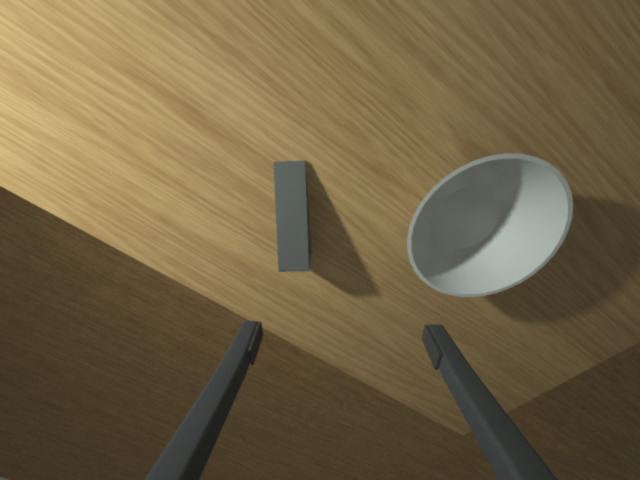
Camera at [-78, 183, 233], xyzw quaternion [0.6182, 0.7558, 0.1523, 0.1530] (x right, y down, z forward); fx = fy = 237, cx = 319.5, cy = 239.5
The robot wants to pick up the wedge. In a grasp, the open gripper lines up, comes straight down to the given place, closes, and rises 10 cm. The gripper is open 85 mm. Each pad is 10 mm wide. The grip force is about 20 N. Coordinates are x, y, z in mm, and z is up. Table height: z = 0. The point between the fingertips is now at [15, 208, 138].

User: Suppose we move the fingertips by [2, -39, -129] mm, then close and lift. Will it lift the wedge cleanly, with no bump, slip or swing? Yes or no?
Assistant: Yes
